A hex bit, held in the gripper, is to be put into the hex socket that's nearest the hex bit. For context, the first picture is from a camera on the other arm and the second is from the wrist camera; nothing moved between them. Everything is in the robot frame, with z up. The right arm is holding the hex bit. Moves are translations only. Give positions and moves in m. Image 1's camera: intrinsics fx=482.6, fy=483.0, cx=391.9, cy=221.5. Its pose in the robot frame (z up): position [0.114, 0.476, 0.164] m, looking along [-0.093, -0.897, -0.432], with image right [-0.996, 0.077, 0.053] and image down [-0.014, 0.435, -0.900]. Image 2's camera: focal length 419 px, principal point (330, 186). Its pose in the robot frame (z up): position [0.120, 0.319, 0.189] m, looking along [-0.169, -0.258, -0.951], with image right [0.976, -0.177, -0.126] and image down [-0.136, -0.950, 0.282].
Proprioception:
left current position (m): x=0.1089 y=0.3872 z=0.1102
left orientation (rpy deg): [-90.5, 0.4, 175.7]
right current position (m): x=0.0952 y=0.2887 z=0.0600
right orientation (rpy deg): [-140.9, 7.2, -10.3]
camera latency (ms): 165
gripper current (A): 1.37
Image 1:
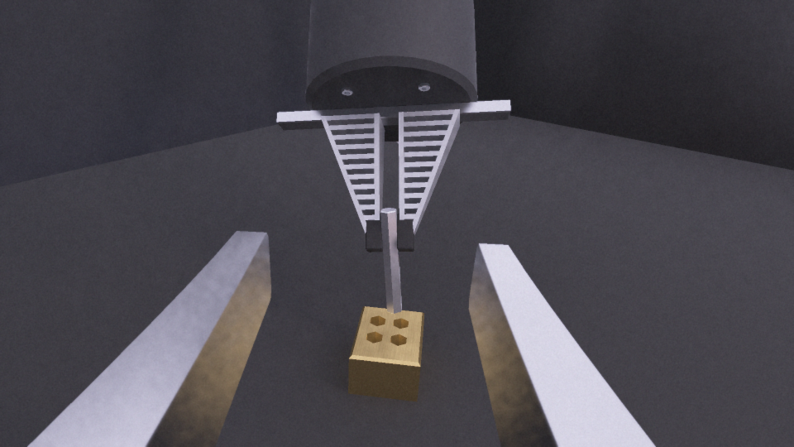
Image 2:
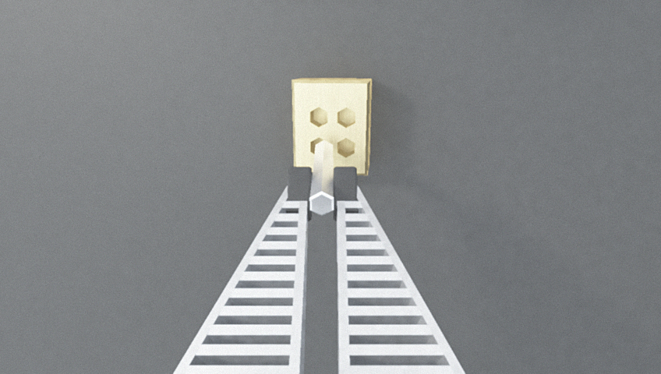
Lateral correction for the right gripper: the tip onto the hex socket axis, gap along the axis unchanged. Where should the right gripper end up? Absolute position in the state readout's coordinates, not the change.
x=0.0918 y=0.2885 z=0.0600
